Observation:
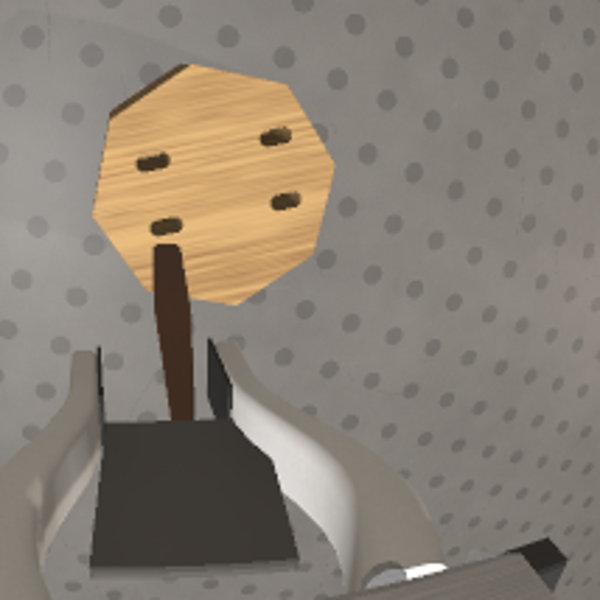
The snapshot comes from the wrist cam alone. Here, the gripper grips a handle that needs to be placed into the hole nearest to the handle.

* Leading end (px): [166, 246]
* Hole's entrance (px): [166, 226]
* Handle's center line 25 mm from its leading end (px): [168, 268]
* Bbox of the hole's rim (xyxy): [149, 216, 183, 236]
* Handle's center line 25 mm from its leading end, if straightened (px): [172, 268]
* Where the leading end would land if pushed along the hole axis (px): [161, 229]

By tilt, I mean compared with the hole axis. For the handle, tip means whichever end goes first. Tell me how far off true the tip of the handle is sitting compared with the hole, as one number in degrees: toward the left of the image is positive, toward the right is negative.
-3°

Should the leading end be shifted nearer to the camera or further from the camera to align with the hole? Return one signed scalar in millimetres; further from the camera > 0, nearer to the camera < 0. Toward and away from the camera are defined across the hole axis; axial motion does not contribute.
-0.7
